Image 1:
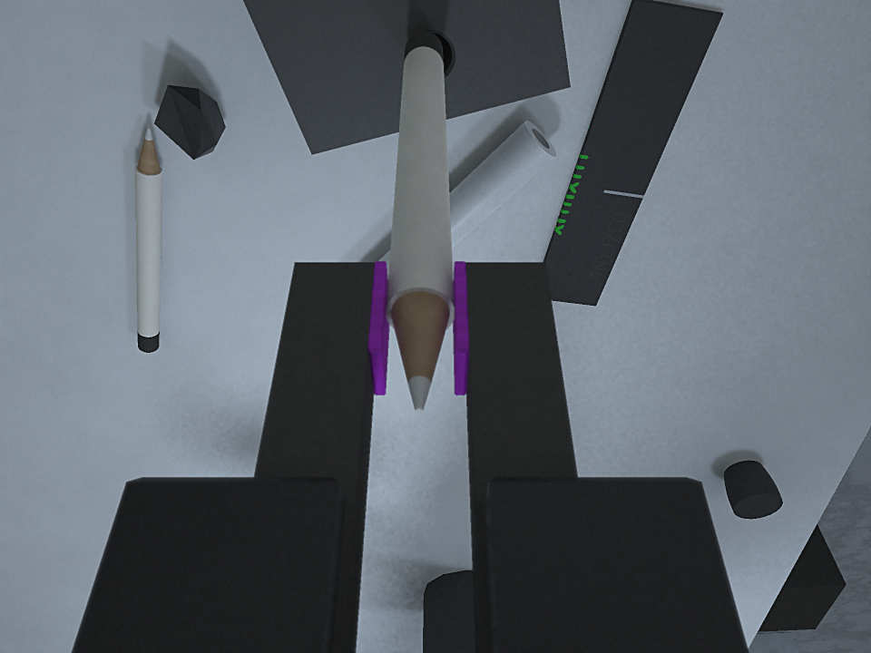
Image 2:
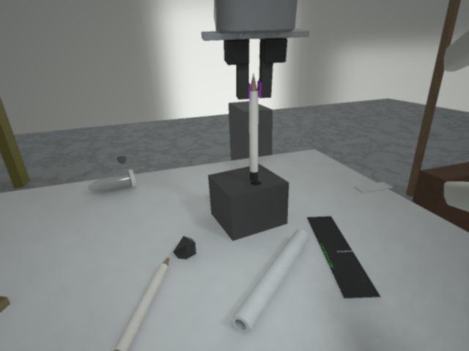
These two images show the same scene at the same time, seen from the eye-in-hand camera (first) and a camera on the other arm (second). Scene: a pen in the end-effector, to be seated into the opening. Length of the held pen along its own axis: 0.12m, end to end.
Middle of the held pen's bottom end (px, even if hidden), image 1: (423, 49)
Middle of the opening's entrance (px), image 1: (429, 56)
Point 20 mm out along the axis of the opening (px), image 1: (429, 87)
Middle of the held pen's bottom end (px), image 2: (253, 180)
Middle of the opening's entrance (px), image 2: (255, 182)
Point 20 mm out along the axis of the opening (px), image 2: (255, 167)
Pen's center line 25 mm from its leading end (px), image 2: (253, 160)
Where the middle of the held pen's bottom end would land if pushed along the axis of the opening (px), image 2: (253, 182)
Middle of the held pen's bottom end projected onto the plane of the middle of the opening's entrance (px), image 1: (424, 45)
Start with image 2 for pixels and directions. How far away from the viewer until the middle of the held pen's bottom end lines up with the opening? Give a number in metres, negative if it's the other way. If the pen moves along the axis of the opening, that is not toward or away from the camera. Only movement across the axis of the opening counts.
-0.002
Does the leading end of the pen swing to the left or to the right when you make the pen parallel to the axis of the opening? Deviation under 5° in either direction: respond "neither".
neither
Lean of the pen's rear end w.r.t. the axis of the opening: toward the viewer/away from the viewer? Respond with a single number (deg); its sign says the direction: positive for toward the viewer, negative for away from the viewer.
0
